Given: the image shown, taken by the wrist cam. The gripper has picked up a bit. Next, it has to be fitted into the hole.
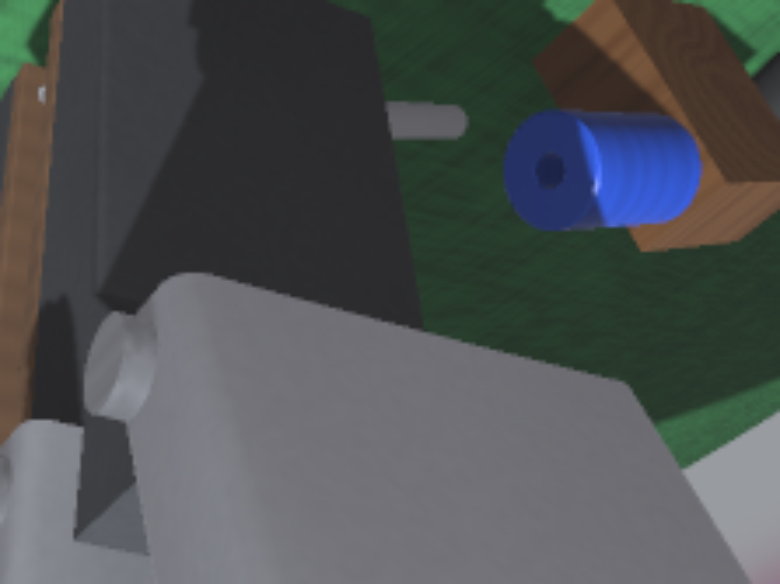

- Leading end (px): [454, 122]
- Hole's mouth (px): [548, 170]
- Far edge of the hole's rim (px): [534, 170]
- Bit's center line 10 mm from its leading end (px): [403, 119]
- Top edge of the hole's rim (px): [549, 152]
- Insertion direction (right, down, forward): [0.77, 0.06, 0.64]
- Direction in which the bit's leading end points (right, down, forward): [0.64, 0.07, 0.76]
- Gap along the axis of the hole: 10.6 mm
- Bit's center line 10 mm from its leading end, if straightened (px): [388, 120]
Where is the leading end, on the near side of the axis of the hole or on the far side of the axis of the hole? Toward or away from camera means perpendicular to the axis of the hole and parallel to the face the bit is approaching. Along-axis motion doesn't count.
Far side
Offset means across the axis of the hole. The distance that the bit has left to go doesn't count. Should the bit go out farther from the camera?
No
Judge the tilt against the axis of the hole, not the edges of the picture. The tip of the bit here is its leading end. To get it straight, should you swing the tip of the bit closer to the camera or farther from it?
closer
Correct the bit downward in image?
Yes
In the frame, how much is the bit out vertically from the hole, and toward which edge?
4.9 mm, toward the top edge
